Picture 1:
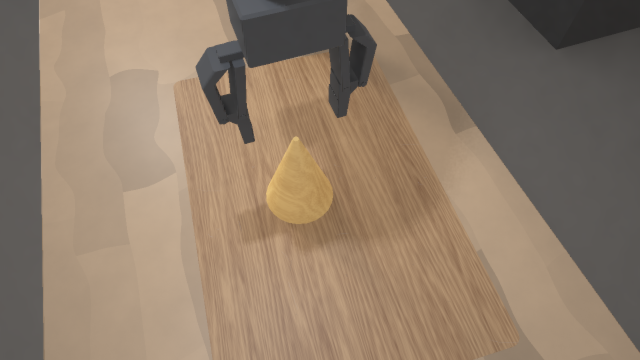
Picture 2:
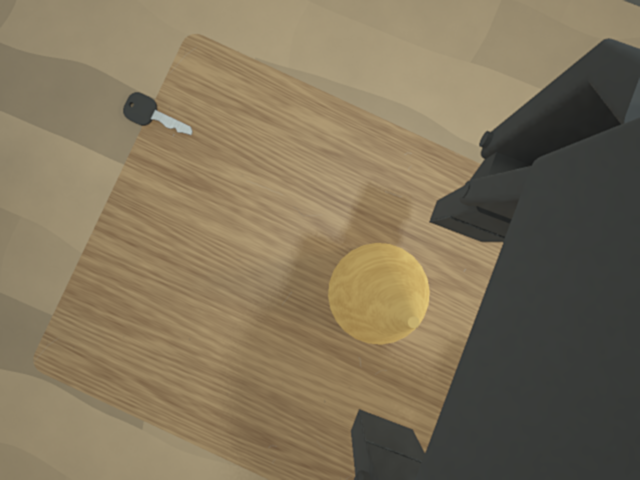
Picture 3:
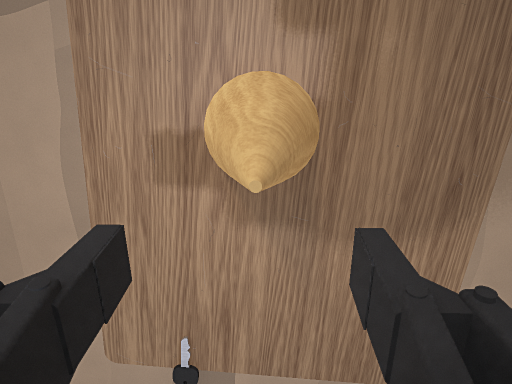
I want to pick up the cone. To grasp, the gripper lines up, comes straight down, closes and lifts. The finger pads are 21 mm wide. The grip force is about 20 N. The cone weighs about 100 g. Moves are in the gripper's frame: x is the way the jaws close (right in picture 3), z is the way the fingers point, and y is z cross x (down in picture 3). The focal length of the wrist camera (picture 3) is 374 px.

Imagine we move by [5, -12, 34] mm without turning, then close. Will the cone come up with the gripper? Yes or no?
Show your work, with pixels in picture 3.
Open fingertips: [165, 182] and [349, 184]
Their height above the table: 106 mm
Way in: clear.
Between the pads: nothing. They close 4 mm short of it.
Answer: No

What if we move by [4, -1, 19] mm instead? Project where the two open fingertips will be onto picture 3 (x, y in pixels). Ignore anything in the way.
[156, 225] and [352, 227]

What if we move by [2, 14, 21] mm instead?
[157, 256] and [344, 259]
